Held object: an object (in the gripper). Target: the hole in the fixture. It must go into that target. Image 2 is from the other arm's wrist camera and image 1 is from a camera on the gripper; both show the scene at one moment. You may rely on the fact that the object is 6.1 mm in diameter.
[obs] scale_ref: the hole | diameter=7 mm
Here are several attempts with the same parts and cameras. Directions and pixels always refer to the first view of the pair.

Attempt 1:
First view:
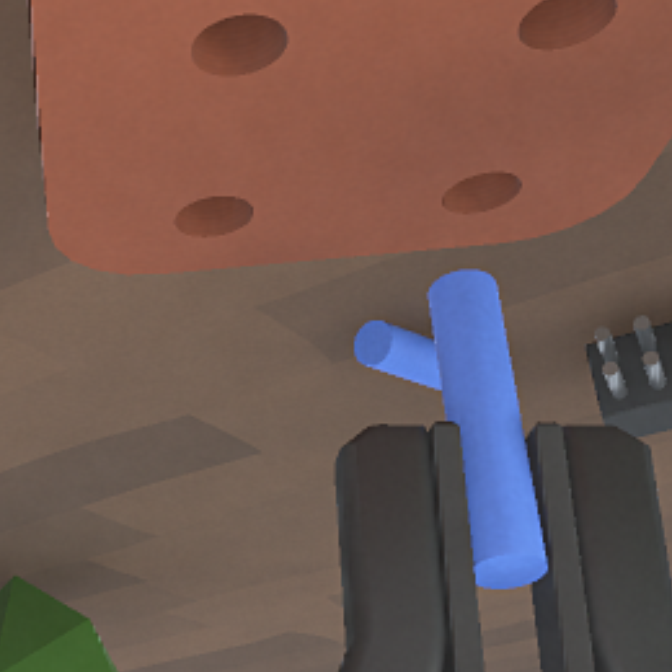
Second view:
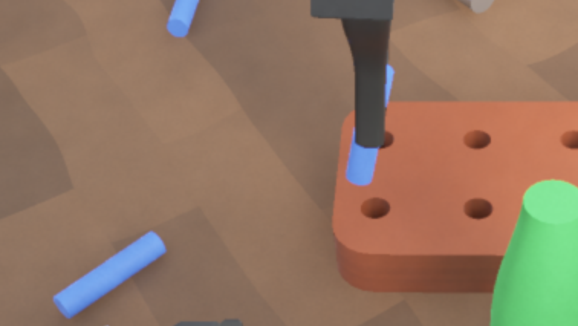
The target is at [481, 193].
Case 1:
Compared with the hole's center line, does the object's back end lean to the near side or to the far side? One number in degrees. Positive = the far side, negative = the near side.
-13.3

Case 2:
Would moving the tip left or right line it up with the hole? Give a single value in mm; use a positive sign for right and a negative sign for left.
3

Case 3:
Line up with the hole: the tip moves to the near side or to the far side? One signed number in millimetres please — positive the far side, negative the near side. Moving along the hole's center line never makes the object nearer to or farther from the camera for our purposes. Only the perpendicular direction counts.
-3
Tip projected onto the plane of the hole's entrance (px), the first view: [446, 216]
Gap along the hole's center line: 8 mm

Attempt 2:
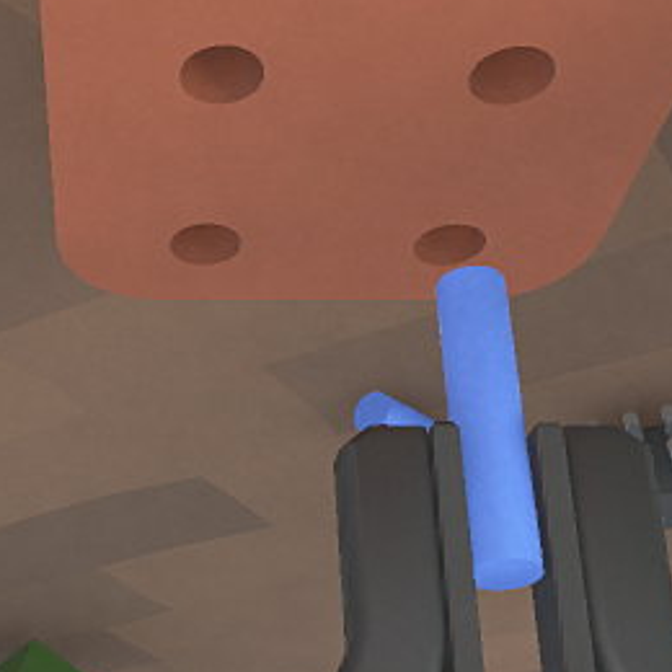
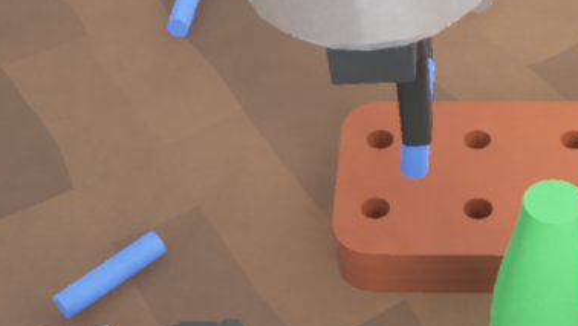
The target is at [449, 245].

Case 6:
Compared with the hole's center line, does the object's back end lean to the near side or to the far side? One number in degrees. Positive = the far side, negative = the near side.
-3.4

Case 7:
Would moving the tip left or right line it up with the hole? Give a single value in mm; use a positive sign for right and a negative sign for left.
-1

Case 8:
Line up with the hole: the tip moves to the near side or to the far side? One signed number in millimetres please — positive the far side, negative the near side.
9
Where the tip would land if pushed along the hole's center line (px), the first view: [457, 187]
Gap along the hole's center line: 11 mm

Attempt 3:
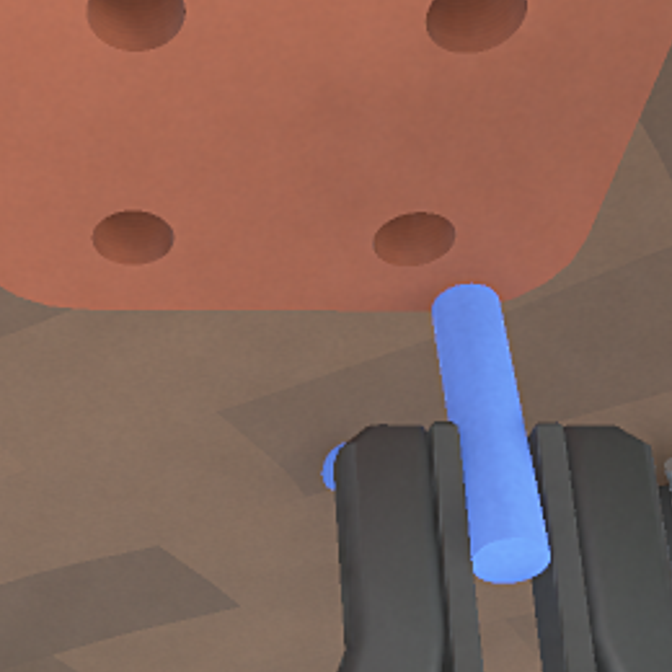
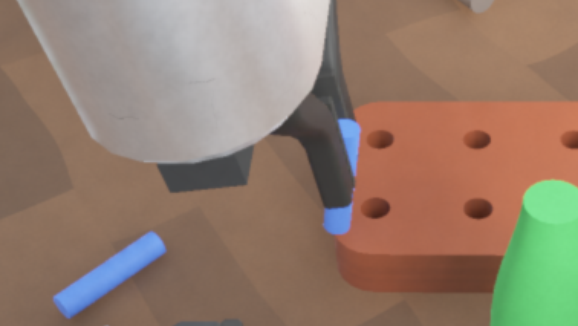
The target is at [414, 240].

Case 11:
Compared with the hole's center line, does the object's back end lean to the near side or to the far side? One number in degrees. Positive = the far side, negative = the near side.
-8.2

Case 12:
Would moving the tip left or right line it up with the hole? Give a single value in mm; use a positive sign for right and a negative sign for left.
-4

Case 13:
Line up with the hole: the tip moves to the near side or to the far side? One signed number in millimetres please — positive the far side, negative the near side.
-10
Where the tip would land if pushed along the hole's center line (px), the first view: [464, 303]
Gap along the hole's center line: 1 mm

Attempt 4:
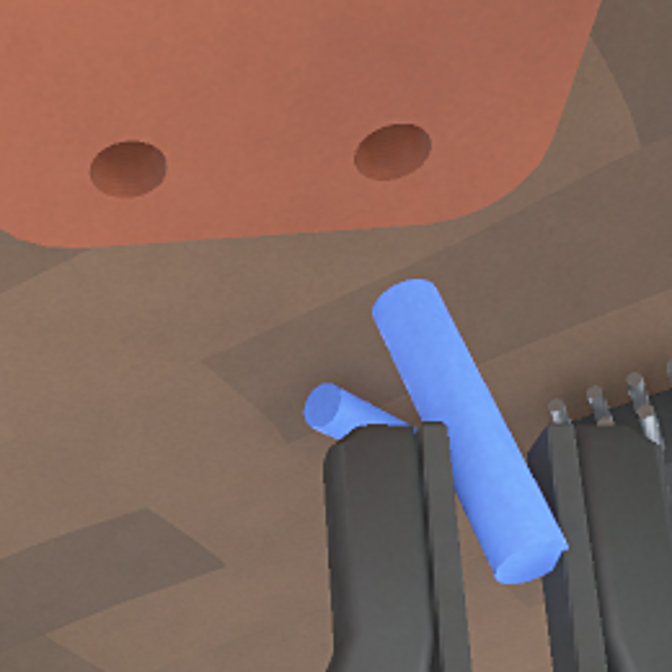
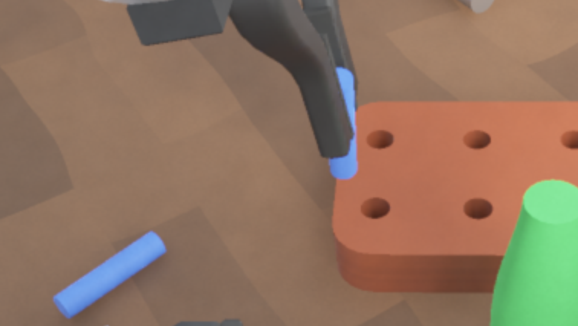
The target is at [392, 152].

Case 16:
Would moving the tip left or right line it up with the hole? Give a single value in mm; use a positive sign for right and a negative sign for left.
2

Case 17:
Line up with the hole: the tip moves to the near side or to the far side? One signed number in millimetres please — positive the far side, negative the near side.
-6
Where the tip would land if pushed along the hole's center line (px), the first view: [378, 204]
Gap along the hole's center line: 12 mm

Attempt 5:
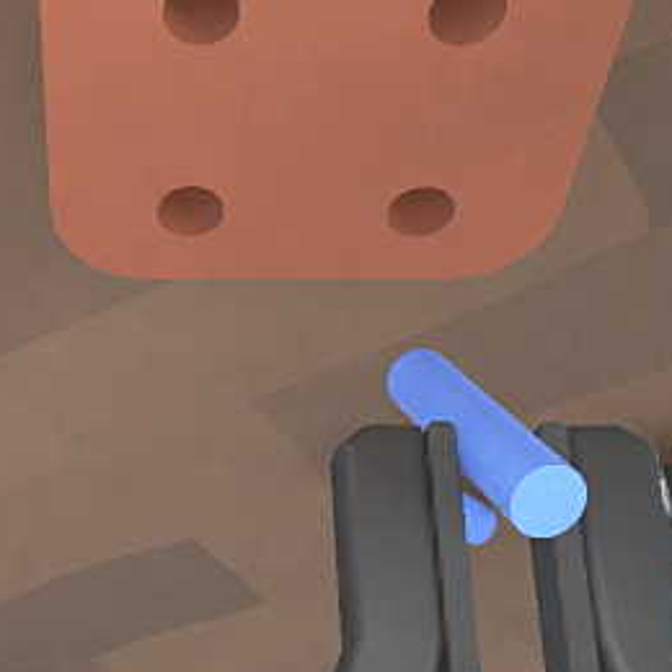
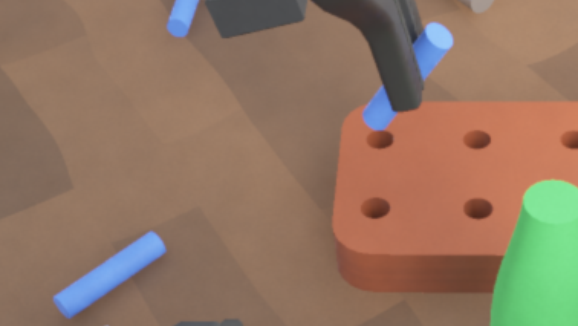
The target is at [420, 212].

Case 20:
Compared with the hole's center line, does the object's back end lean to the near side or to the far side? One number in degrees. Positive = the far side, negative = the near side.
-26.7

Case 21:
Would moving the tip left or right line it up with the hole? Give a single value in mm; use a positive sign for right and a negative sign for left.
3

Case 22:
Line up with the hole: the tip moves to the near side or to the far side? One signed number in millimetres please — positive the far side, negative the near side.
2
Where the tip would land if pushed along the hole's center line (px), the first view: [389, 206]
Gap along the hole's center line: 24 mm

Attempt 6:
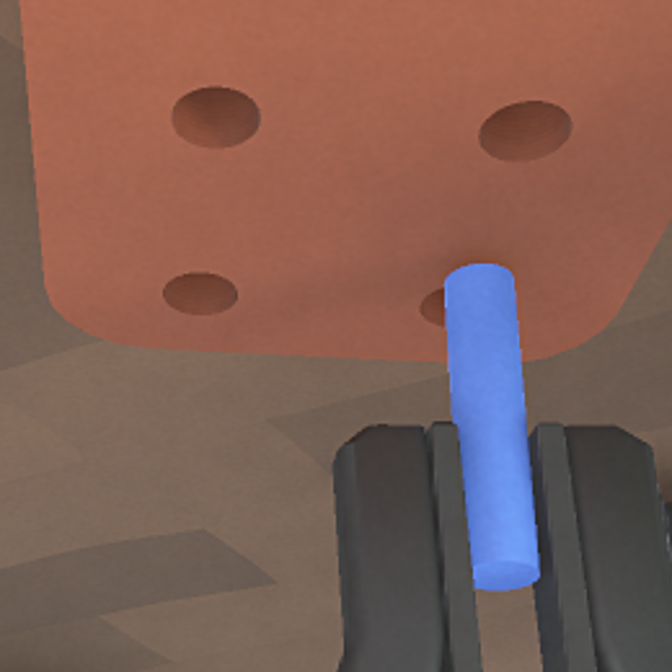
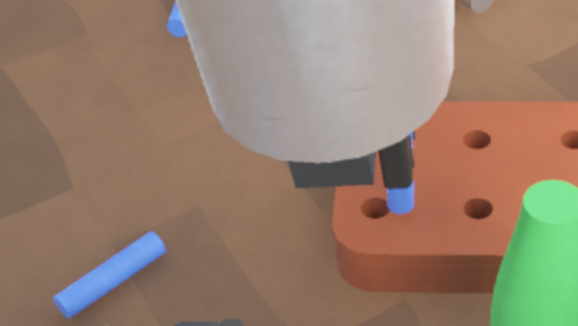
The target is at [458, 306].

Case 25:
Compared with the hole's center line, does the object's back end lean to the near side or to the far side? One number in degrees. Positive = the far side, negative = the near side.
0.0

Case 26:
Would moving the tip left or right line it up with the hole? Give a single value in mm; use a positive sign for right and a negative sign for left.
-2

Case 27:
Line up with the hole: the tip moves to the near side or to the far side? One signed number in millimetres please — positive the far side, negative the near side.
6
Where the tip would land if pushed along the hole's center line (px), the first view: [477, 269]
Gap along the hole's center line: 2 mm
